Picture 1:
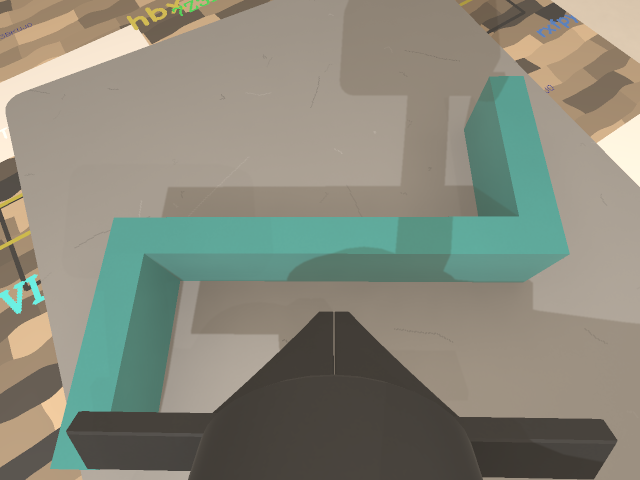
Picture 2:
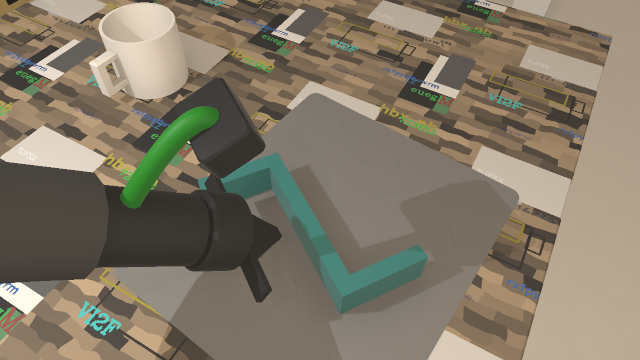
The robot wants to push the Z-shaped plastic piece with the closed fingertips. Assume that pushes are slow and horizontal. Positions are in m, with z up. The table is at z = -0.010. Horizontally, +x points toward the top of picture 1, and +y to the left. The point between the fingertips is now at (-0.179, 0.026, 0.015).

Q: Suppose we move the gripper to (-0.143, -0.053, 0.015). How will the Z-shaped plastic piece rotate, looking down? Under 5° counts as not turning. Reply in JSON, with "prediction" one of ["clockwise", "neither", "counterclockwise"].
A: {"prediction": "counterclockwise"}

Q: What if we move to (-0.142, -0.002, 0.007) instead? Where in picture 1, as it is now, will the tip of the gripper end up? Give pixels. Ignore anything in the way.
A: (402, 228)
